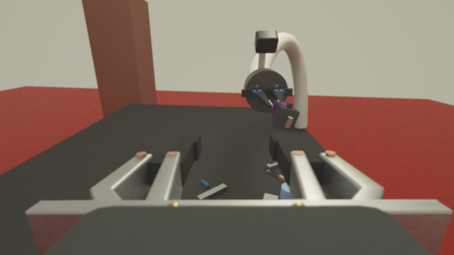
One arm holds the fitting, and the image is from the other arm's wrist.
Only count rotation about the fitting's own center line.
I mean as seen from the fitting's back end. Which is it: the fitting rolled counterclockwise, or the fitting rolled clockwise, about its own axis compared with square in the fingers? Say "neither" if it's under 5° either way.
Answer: counterclockwise

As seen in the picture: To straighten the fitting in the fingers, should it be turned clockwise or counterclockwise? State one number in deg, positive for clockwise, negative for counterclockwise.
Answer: -17

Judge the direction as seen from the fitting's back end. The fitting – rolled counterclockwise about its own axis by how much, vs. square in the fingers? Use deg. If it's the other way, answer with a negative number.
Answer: 17
